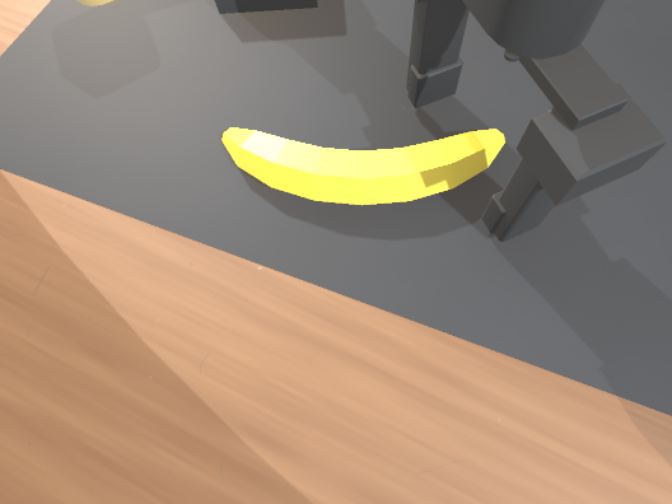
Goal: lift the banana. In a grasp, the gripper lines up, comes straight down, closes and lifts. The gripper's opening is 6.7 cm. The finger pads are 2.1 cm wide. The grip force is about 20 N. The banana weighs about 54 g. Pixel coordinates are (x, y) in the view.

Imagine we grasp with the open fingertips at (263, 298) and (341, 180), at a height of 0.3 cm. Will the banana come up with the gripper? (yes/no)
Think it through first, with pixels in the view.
Way in: a finger hits the banana at (361, 151).
Answer: no
